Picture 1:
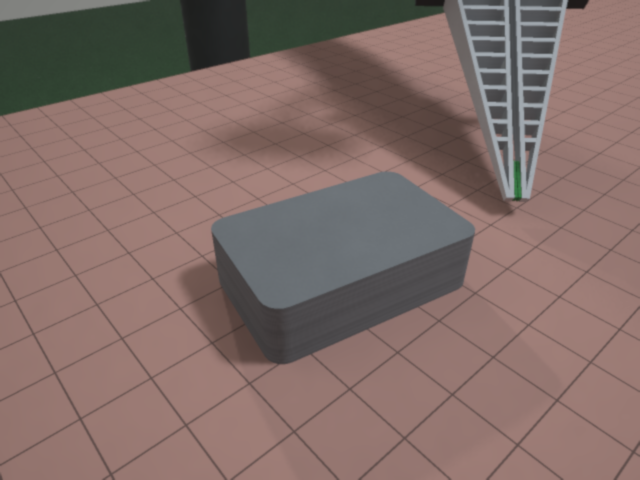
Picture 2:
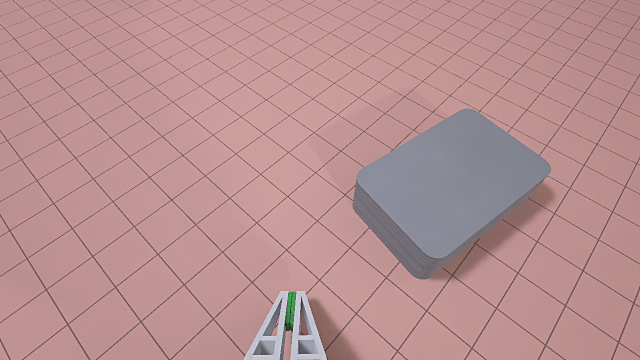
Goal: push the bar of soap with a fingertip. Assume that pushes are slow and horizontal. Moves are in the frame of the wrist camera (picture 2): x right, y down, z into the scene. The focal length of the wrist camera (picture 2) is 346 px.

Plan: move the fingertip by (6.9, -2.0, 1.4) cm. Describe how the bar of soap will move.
It slides, and turns counterclockwise by about 20° (seen from above).

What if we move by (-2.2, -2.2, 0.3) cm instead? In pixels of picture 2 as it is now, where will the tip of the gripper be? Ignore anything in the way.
(241, 239)
